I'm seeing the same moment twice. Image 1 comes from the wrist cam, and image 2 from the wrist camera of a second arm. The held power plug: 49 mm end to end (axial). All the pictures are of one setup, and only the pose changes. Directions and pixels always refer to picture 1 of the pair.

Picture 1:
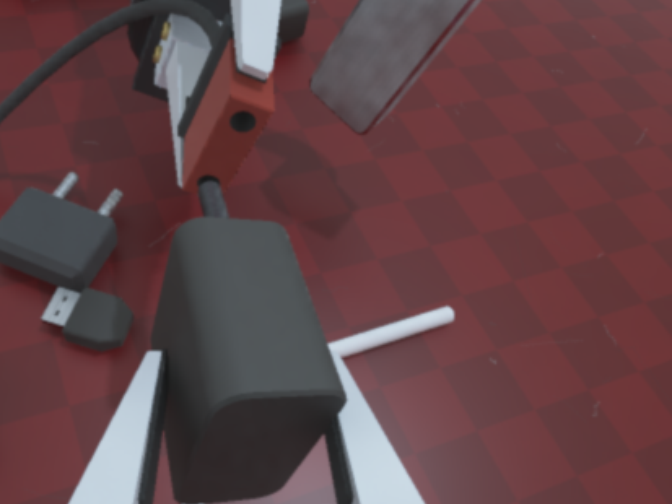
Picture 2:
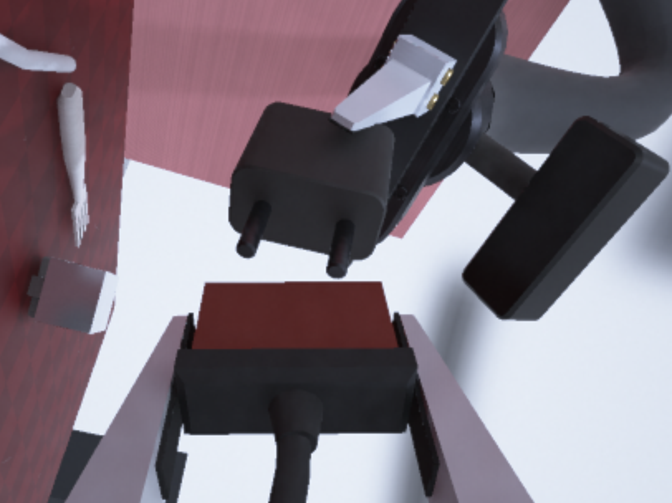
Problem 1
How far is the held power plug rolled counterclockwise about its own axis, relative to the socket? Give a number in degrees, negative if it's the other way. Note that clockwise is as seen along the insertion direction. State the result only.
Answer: +8.4
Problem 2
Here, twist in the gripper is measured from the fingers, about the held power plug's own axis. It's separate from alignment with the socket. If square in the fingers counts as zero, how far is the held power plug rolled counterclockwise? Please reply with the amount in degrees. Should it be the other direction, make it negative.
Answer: -14.6
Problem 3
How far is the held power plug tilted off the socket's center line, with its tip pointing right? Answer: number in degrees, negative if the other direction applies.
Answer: -10.8
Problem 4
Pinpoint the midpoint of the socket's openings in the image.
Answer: (224, 154)
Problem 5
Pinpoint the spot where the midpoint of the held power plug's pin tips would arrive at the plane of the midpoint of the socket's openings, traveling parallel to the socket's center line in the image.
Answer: (201, 147)
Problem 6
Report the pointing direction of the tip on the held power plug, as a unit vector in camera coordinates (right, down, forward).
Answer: [-0.21, -0.80, 0.56]
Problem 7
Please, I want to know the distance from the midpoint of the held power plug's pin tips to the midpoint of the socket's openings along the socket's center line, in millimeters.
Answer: 22

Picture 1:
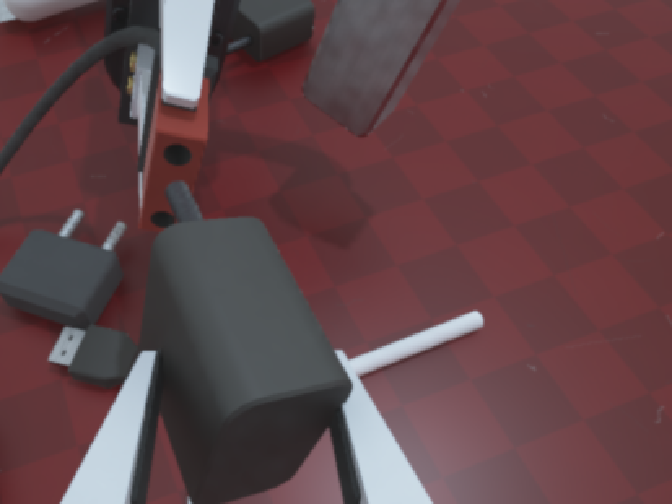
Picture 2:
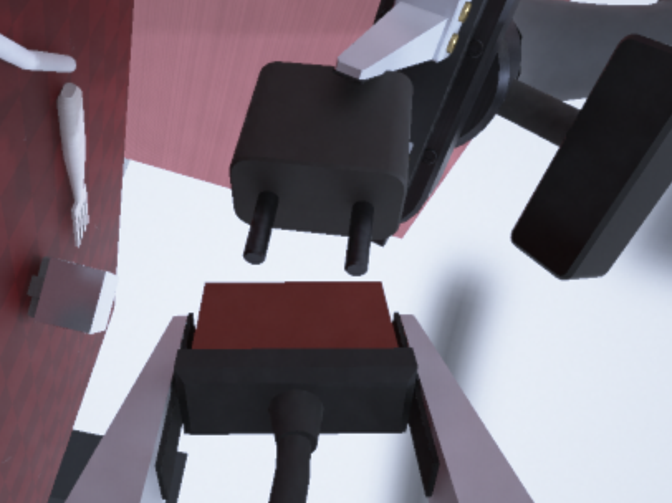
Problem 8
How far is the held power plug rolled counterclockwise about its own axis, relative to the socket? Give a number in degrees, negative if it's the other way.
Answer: +0.8
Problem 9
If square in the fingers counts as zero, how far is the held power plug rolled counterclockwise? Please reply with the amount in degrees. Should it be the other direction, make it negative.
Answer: -13.1
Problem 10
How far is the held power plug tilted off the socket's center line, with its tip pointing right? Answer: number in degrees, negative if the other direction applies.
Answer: -19.4
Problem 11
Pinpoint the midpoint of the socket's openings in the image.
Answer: (169, 189)
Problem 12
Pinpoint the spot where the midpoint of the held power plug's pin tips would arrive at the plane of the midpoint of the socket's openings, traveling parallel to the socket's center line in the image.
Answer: (172, 182)
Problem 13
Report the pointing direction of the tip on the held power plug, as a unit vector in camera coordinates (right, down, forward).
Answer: [-0.37, -0.79, 0.50]
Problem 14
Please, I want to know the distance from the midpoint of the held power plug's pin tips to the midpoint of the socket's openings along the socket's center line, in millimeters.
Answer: 12

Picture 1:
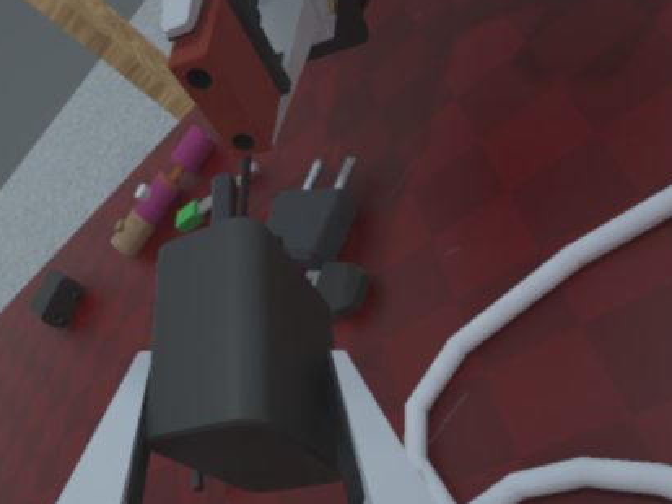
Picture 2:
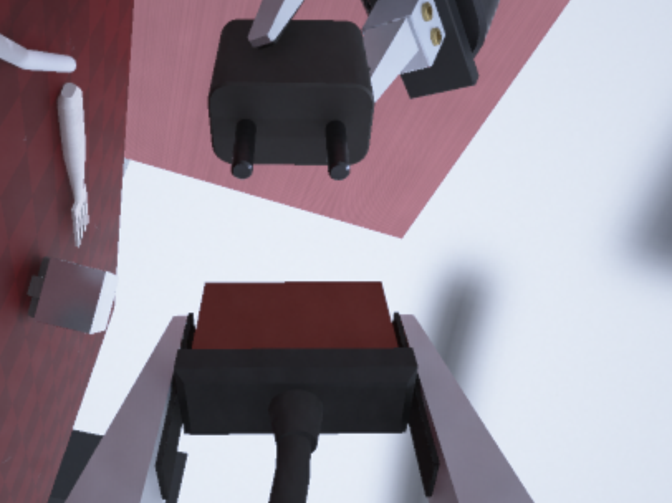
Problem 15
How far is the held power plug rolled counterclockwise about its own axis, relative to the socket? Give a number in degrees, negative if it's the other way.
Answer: +0.5
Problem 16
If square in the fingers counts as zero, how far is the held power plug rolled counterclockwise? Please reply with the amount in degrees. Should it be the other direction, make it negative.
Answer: +29.7
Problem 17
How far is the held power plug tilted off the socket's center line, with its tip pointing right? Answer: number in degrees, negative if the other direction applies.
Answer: -8.5
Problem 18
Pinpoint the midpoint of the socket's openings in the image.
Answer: (222, 112)
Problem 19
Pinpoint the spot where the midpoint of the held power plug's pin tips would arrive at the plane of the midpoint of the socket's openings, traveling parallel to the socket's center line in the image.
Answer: (269, 99)
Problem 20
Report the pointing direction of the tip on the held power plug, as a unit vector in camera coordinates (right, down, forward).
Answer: [-0.02, -0.89, 0.46]
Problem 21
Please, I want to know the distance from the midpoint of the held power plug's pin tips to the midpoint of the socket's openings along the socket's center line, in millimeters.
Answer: 28

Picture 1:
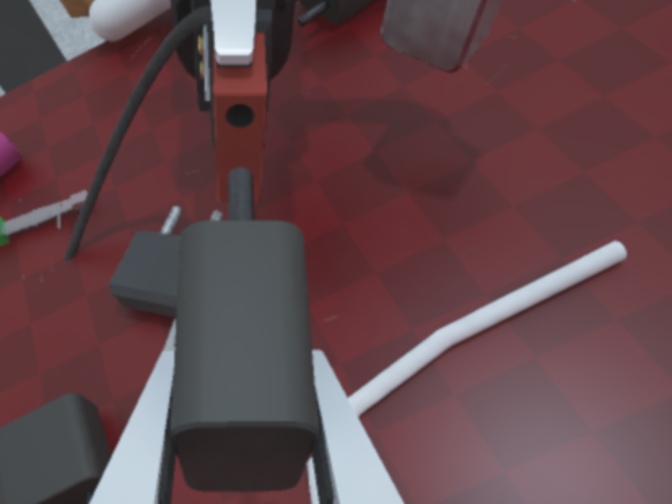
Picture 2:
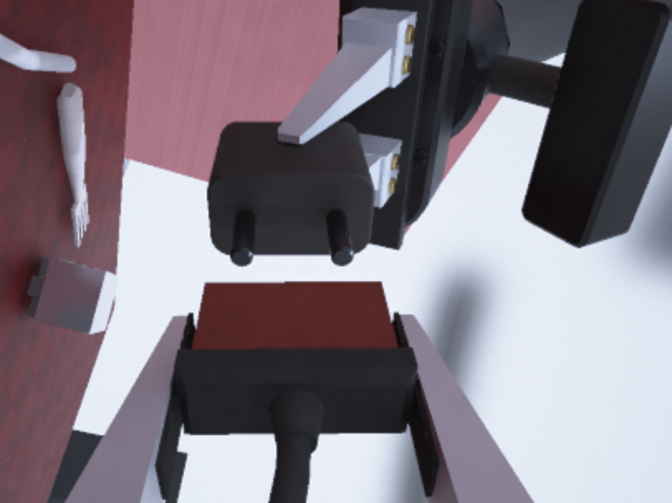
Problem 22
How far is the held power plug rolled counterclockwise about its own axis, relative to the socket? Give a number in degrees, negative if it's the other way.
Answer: 0.0
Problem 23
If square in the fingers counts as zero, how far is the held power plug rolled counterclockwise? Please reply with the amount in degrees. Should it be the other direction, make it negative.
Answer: 0.0
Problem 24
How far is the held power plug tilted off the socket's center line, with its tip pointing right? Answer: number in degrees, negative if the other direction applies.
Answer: 0.0
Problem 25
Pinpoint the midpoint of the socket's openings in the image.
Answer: (239, 154)
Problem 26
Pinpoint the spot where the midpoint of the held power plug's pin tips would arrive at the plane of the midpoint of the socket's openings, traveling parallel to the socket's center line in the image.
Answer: (239, 154)
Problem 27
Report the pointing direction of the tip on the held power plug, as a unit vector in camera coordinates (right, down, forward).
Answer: [-0.02, -0.89, 0.46]
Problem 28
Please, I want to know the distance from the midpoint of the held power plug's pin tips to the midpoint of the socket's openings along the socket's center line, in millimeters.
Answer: 15
